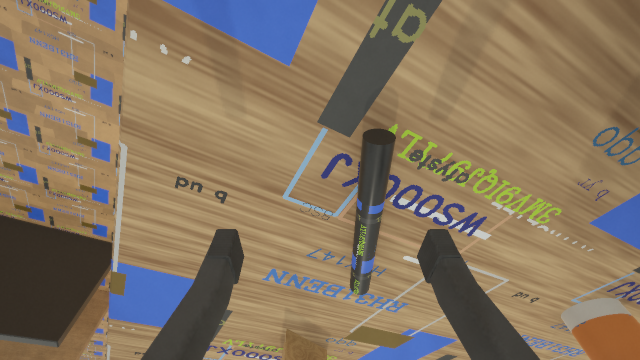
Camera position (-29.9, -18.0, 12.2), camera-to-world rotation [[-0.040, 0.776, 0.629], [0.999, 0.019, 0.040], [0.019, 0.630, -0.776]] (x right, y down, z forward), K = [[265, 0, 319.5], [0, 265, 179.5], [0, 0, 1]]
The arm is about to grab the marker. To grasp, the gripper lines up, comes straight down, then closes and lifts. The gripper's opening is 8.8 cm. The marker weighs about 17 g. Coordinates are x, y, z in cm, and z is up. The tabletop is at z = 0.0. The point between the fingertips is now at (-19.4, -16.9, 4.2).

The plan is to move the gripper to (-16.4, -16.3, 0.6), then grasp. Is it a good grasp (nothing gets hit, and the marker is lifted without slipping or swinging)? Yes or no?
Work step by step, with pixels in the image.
Open fingertips: (267, 227) and (400, 227)
Their height above the table: 0.6 cm
Way in: clear.
The fingers overlap it by 1.0 cm from their tips.
Width at the pads: 1.5 cm
Once gripped, the pads press on it head-on.
Weight: about 17 g
Center of mass: (366, 229), 0.0 cm horizontally from the middle of where it's gripped
The pads can hold that.
Answer: Yes

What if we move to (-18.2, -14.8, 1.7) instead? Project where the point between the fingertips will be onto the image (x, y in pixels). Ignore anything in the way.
(363, 222)

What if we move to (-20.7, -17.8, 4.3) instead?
(314, 227)
